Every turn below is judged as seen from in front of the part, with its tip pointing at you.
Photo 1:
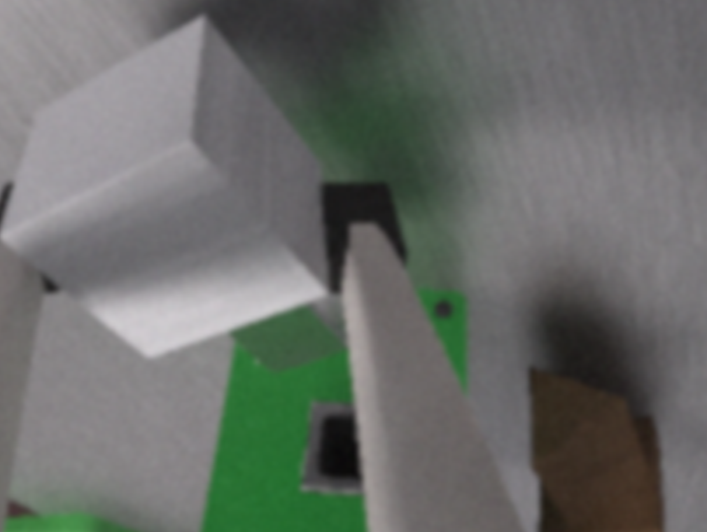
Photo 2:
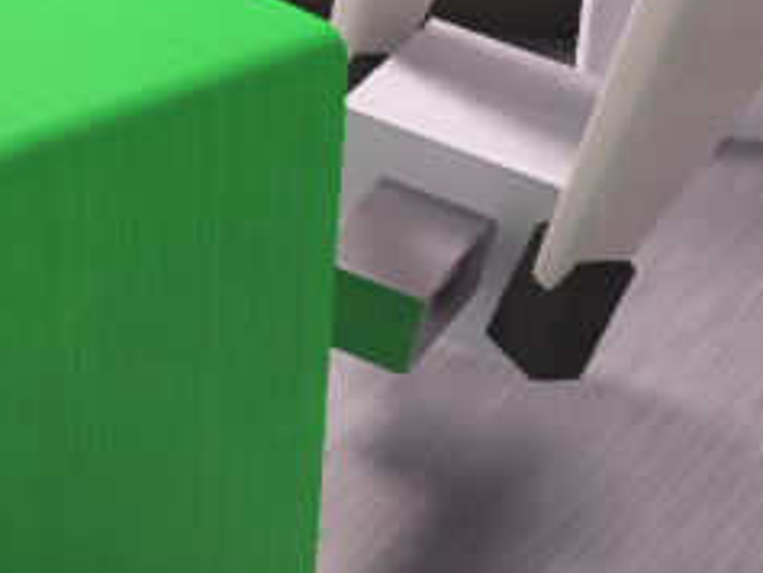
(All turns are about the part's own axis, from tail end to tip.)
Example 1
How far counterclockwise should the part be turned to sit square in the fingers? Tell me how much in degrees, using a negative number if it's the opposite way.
-3

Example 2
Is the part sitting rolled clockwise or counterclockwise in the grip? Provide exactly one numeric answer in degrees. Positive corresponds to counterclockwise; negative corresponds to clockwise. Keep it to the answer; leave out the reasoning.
3
